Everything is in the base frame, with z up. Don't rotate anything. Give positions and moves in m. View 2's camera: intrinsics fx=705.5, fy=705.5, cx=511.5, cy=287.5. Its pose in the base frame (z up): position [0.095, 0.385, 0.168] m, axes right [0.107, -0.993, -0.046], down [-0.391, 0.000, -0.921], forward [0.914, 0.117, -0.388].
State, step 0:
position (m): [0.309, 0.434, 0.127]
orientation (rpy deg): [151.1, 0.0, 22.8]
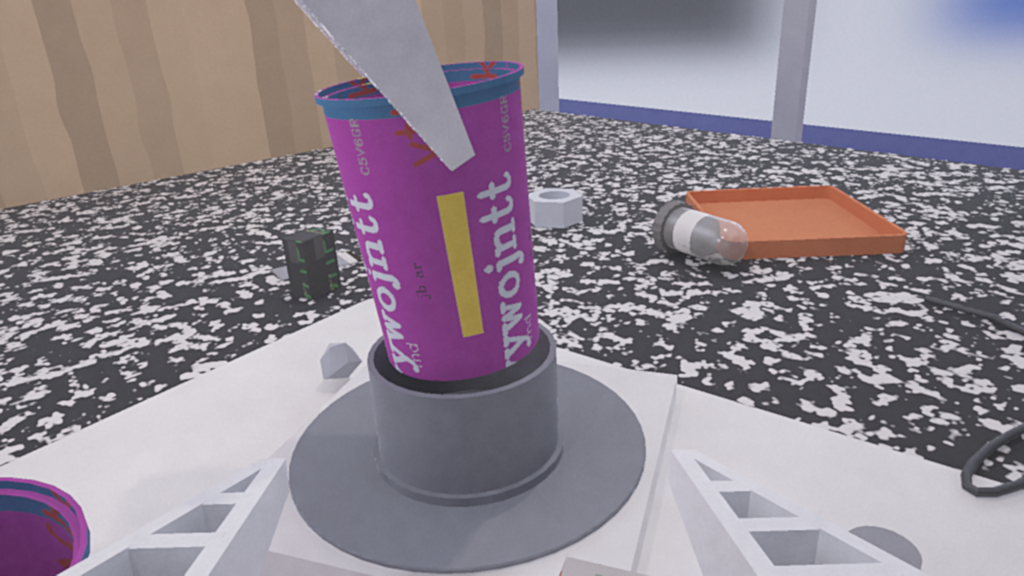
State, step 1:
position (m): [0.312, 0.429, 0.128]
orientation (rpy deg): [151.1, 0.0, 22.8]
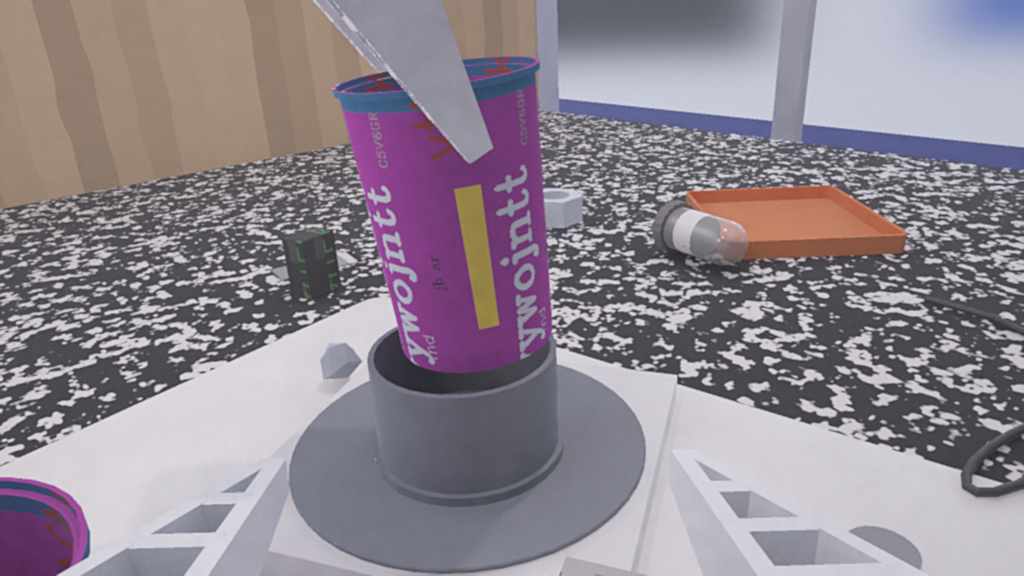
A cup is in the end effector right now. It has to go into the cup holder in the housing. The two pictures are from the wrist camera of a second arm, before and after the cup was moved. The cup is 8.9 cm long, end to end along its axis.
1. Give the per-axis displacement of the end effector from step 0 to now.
[0.003, -0.005, 0.001]
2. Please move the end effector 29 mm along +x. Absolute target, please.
[0.341, 0.429, 0.128]
